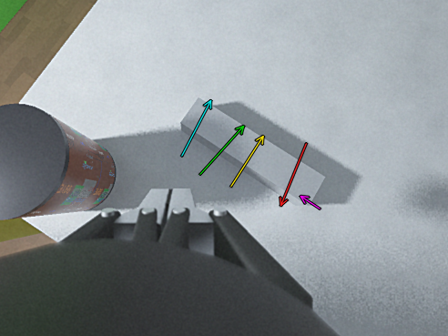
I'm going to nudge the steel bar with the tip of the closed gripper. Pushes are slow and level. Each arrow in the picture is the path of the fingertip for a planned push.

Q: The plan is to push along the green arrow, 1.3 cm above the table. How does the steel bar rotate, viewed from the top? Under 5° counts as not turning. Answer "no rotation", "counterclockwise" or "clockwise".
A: clockwise
